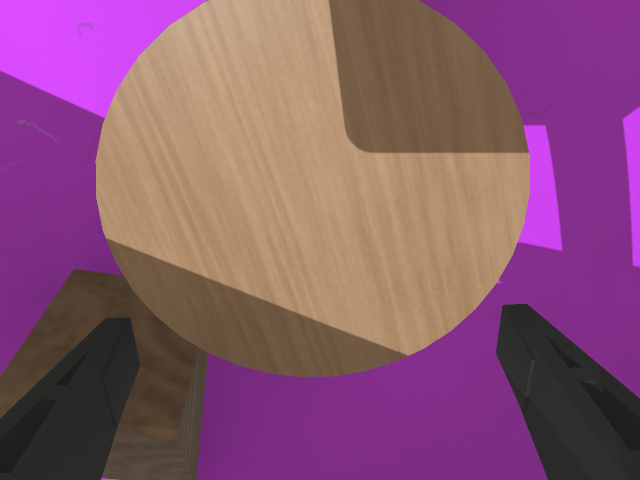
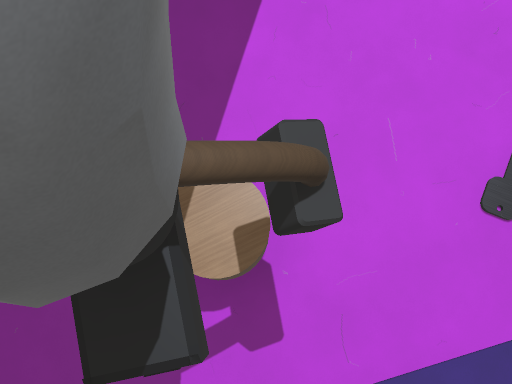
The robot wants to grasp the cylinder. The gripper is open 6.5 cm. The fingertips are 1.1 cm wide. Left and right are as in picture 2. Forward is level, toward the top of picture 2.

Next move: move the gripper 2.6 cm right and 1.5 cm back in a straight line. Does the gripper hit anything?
Yes
